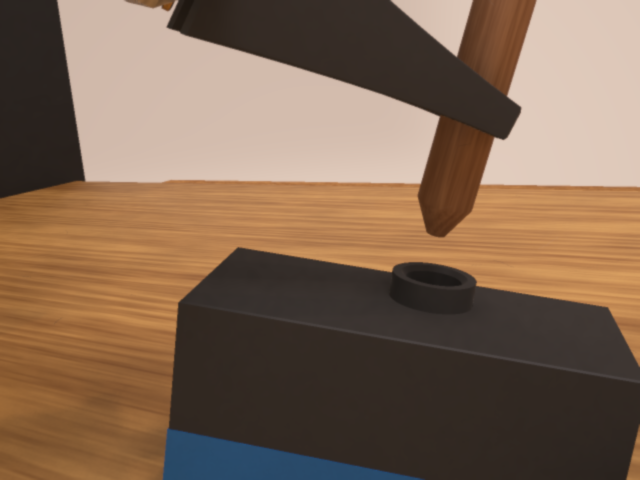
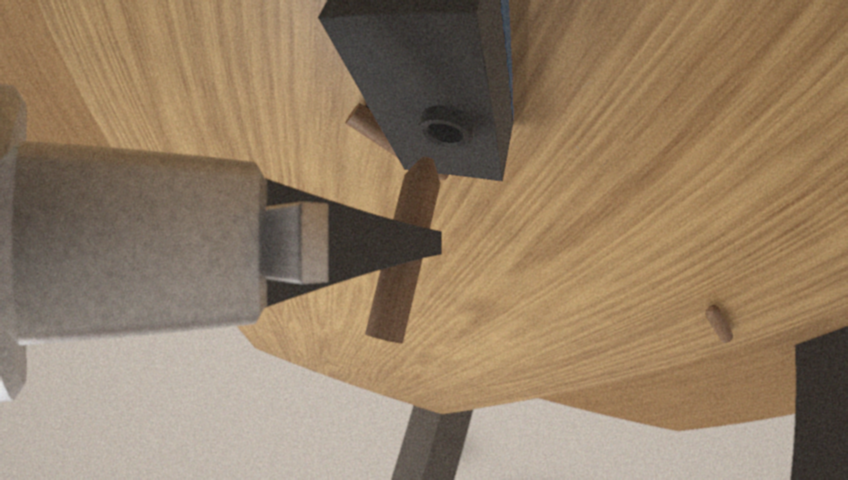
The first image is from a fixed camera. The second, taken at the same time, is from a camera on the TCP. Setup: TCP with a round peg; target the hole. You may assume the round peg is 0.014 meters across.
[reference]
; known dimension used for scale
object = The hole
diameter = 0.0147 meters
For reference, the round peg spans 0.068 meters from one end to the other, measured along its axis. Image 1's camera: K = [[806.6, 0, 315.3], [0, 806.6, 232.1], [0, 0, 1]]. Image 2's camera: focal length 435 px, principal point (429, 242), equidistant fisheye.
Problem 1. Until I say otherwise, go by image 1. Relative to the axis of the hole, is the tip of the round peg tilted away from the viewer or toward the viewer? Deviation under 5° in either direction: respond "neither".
neither
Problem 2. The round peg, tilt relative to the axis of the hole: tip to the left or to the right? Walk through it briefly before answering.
Tip at (435, 234)
50 mm back along its center line: (494, 35)
If it were straight, that would be at (467, 30)
The difference has a component of 26.9 px to the right
At about 4.32 px/mm, that's 26.9 / 4.32 = 6.2 mm
Its tail end leans asin(6.2 / 50) = 7° that way, so its tip points to the left
Answer: Left
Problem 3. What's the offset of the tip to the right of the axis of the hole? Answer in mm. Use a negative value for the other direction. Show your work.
Tip at (435, 234), hole at (434, 275)
Gap along the axis ≈ 11.7 mm
Pushed straight in, it lands at (428, 278)
Its miss has a component of 5.4 px to the left
Scale that way ≈ 3.93 px/mm
Offset = 5.4 / 3.93 = 1.4 mm
Answer: -1.4
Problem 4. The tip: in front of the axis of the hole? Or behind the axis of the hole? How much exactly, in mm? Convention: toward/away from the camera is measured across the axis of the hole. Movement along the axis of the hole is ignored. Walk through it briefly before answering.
Image 1: tip at (435, 234), hole at (434, 275)
Image 2: tip at (427, 159), hole at (444, 135)
Let g be the gap along the axis, d the offset away from image 1's camera, and s the offset to the right in image 1
s ≈ -1.4 mm
In image 1 it looks 10.2 mm out along the axis: 0.96 g + 0.28 d = 10.2
In image 2 it looks -3.9 mm across the axis (right is positive): 0.95 d + 0.3 s = -3.9
Solving: g = 11.7 mm, d = -3.7 mm
Answer: 3.7 mm in front
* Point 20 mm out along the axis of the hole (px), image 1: (446, 200)
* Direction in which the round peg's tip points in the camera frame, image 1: [-0.23, 0.93, 0.30]
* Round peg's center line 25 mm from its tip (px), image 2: (411, 222)
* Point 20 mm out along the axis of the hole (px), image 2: (432, 181)
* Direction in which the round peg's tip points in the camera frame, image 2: [0.23, -0.96, 0.15]
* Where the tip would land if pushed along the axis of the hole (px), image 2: (434, 133)
